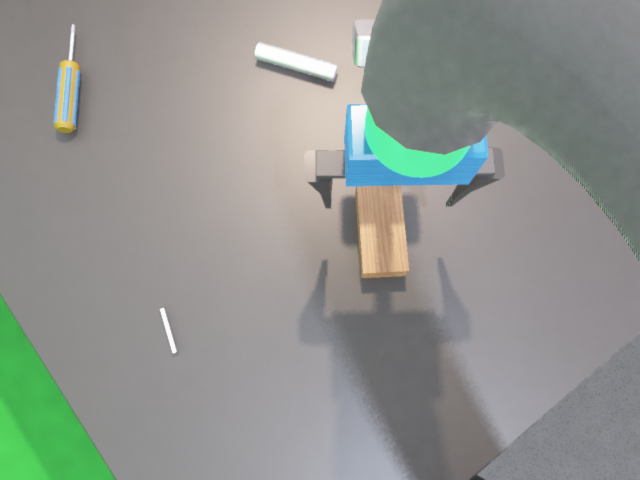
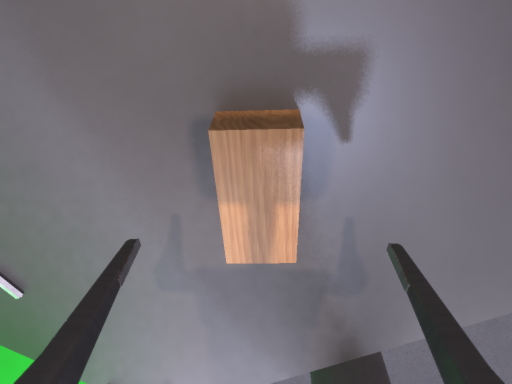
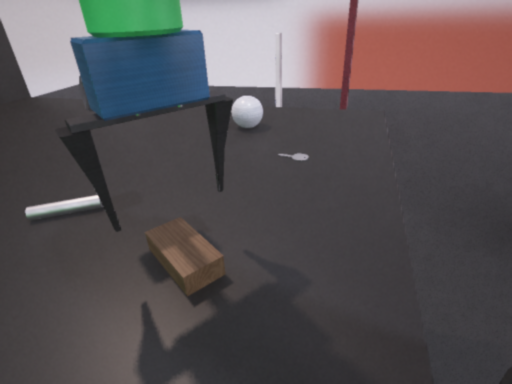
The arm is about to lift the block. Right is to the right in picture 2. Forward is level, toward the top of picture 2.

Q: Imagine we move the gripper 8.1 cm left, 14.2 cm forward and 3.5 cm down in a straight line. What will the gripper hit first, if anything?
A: Nothing
